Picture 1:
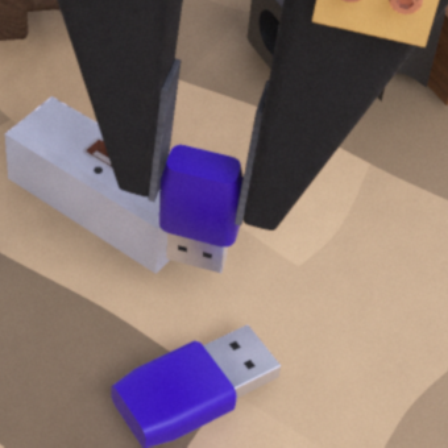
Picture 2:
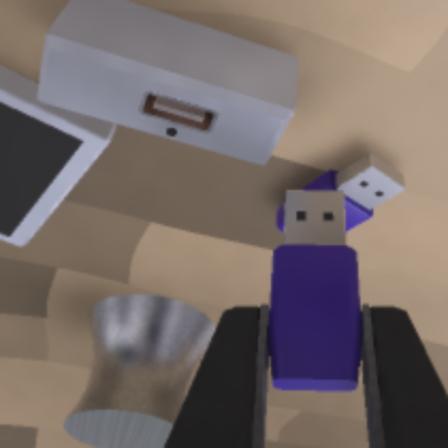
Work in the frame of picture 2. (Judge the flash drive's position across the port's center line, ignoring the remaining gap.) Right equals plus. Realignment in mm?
-28.8 mm

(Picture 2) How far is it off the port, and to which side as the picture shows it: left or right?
28.8 mm to the right

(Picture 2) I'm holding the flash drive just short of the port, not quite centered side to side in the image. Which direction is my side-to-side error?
Rightward.

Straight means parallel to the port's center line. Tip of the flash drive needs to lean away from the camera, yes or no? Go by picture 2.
Yes

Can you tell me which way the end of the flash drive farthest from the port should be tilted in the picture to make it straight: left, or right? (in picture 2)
Left

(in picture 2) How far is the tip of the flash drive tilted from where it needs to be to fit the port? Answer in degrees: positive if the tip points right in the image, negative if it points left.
-2°

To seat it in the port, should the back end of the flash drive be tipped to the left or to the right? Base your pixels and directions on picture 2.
left

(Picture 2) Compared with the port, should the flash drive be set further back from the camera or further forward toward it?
Further forward

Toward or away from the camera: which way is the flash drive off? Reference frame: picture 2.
Away from the camera

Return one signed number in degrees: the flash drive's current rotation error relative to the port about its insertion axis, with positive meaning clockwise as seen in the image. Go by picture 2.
-22

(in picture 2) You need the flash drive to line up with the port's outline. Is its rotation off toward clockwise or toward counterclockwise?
It's off toward counterclockwise.
